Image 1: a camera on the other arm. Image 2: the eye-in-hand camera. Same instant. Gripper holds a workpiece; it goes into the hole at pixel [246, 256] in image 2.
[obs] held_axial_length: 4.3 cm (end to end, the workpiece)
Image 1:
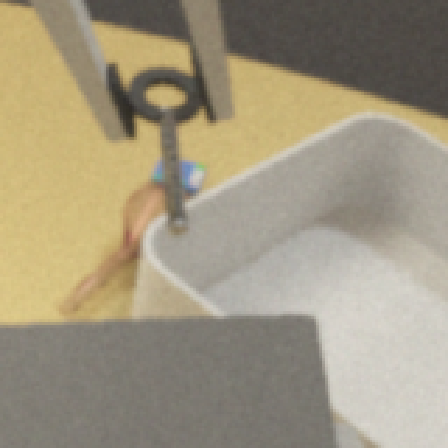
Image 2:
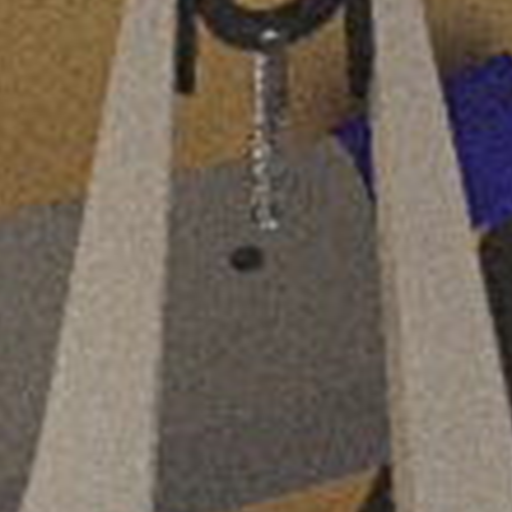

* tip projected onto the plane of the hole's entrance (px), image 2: [259, 321]
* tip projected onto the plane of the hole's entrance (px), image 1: [191, 348]
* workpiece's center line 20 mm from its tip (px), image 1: [170, 149]
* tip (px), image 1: [178, 230]
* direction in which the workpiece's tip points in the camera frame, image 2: [0.00, 0.79, 0.62]
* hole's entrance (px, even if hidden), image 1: [192, 371]
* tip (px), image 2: [264, 215]
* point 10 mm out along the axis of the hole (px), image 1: [186, 321]
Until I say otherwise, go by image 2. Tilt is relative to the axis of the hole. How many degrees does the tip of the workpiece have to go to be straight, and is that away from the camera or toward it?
5.7°, away from the camera
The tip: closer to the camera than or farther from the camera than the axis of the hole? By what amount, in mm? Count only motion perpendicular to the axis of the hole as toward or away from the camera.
10 mm closer
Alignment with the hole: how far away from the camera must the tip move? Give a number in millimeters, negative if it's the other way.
10
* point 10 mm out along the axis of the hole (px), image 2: [247, 212]
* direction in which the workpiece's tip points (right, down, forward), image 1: [0.02, 0.89, -0.46]
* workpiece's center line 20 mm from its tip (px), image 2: [269, 90]
